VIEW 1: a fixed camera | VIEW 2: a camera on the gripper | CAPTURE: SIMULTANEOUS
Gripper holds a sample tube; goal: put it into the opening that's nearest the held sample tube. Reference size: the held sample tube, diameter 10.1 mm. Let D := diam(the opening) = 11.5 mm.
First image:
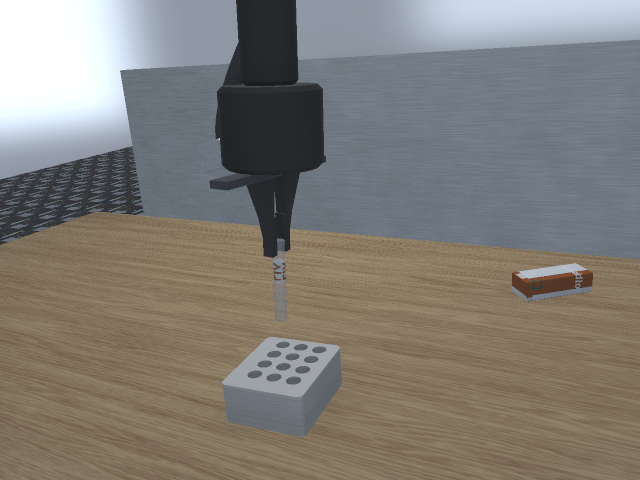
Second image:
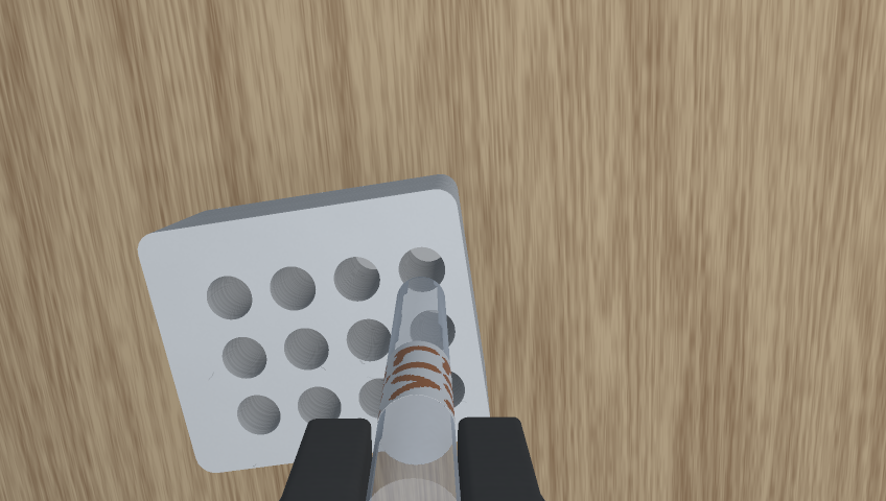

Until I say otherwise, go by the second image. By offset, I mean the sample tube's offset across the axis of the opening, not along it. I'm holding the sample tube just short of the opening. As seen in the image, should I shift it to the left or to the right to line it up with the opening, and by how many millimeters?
To the left, 1 mm

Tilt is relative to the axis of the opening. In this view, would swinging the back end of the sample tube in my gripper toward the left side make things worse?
No
